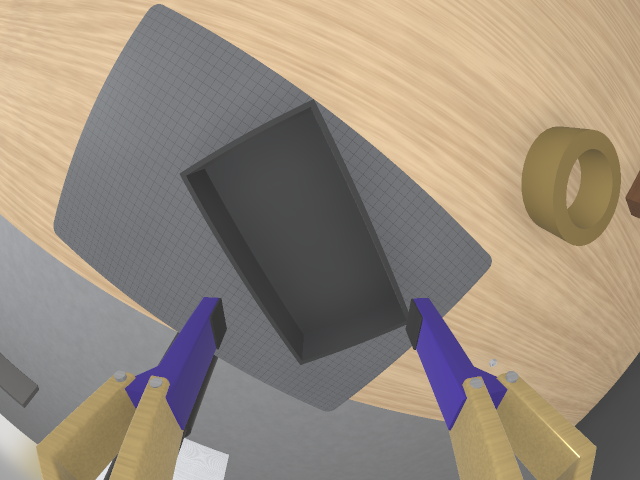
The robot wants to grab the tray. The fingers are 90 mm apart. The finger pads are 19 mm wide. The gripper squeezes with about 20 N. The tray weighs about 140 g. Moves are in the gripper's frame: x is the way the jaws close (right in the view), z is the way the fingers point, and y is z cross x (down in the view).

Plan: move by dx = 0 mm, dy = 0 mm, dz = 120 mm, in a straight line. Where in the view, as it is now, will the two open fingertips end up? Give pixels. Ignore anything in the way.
[263, 233] and [369, 233]

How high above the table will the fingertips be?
5 mm

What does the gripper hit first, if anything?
The tray
